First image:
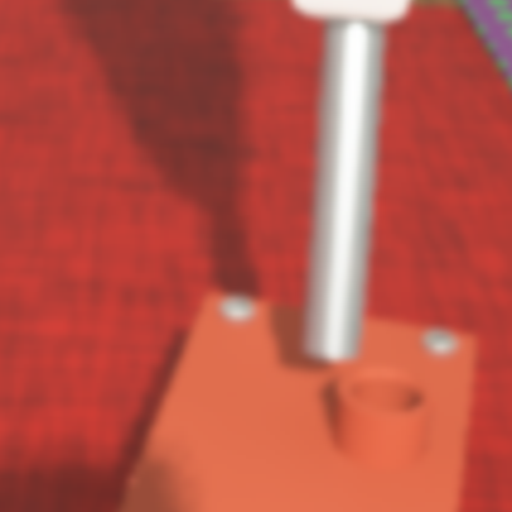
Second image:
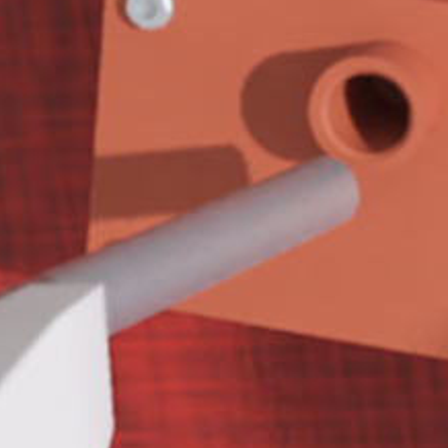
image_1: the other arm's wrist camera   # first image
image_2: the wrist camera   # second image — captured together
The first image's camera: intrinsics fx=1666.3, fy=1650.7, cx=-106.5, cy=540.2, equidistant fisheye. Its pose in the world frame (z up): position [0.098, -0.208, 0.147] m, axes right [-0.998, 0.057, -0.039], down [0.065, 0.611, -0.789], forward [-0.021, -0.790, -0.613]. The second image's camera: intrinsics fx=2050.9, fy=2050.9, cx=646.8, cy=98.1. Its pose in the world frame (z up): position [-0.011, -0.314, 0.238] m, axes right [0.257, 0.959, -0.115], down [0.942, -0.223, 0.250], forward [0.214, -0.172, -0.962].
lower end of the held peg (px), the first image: [330, 352]
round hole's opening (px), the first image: [386, 391]
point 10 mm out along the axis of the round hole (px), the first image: [396, 324]
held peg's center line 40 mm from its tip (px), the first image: [353, 45]
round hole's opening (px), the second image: [367, 115]
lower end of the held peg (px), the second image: [328, 190]
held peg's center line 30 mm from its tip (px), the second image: [138, 276]
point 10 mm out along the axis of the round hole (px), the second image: [343, 140]
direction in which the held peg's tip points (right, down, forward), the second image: [0.46, -0.23, 0.86]
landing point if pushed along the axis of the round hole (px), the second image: [335, 182]
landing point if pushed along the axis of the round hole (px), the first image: [328, 370]
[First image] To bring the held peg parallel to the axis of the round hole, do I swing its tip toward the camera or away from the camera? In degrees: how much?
away, 21°
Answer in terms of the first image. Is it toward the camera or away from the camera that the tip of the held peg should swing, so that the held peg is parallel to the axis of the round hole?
away
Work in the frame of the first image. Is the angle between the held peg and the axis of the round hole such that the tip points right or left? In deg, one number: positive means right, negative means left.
2
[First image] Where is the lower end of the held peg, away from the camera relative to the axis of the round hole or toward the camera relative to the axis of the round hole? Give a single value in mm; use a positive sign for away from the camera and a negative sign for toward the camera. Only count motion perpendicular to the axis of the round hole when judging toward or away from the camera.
3.0
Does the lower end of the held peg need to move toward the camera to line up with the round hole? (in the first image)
yes
